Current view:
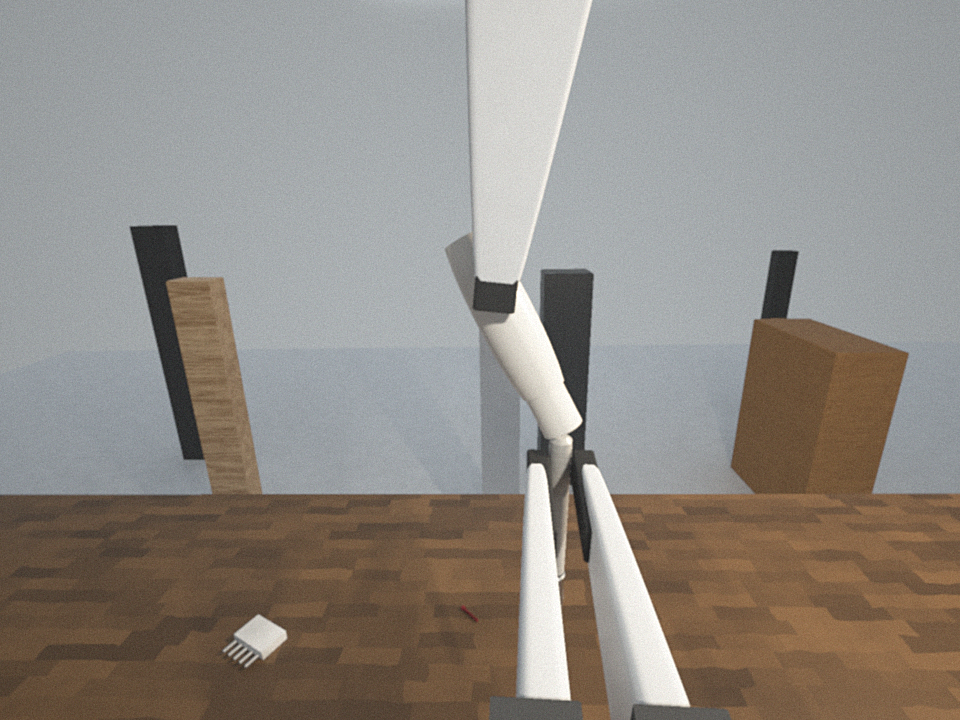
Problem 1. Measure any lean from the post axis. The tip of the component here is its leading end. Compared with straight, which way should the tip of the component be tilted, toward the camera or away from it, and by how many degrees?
Away from the camera, 9°
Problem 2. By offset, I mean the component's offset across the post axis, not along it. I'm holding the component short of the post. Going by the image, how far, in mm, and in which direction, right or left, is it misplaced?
0.7 mm, right
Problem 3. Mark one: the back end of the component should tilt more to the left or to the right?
right
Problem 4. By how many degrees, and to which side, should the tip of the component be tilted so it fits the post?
29° to the left
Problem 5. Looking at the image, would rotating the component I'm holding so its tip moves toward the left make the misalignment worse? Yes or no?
No
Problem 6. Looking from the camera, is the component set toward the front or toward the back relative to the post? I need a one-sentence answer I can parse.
It is set toward the front.
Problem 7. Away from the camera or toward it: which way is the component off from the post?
toward
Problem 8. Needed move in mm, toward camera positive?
-4.5 mm
